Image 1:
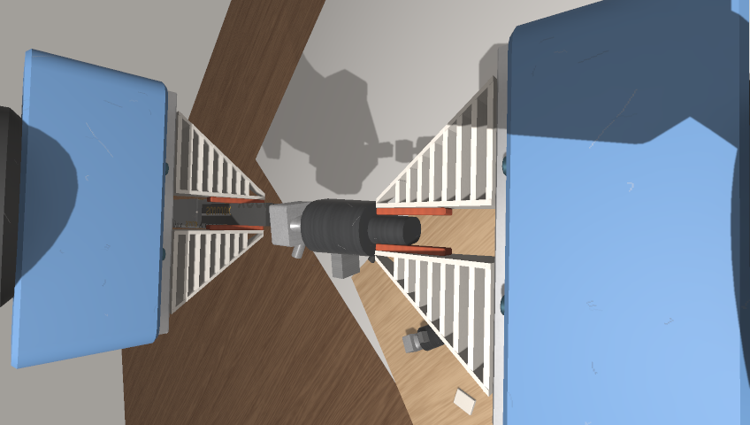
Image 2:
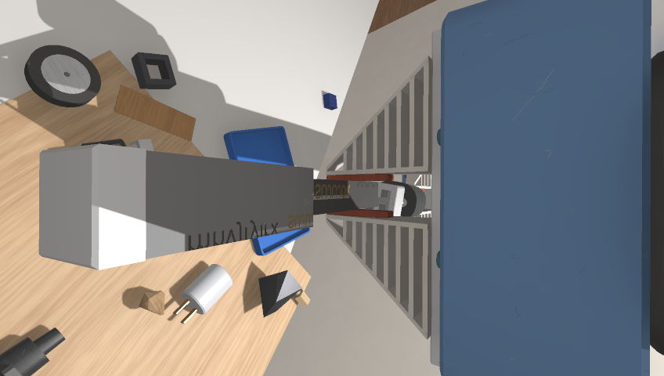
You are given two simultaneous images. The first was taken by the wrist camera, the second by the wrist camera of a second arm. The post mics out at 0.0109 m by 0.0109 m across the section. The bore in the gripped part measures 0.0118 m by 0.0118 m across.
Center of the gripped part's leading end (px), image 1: [286, 222]
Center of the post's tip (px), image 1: [275, 214]
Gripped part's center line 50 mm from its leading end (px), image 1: [374, 228]
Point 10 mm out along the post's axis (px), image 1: [289, 214]
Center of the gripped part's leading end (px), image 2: [377, 201]
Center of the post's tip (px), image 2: [366, 194]
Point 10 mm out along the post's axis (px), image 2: [374, 193]
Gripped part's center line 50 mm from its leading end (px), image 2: [406, 200]
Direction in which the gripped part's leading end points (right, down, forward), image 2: [-0.47, -0.03, -0.88]
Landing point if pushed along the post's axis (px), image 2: [369, 201]
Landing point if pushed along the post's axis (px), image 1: [272, 221]
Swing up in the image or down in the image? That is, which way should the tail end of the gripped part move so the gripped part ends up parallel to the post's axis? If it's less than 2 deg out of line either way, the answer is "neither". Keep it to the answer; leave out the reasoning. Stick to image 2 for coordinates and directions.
neither
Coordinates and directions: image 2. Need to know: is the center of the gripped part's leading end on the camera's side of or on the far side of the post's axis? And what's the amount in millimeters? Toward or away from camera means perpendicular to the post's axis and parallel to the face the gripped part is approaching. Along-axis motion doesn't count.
Camera's side, 1.2 mm
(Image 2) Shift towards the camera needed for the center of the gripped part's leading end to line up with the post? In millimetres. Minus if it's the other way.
-1.2
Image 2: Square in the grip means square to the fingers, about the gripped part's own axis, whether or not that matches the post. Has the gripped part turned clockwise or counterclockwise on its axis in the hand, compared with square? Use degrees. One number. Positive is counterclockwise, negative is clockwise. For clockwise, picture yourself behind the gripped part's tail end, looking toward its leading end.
9.1
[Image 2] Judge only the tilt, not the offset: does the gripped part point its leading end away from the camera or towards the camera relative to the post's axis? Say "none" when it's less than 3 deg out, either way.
none
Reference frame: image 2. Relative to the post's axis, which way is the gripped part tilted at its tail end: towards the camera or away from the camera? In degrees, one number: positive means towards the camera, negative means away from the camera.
-0.4
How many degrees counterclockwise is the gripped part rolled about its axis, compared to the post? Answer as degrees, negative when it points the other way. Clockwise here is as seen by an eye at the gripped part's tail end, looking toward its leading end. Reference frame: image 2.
9.1
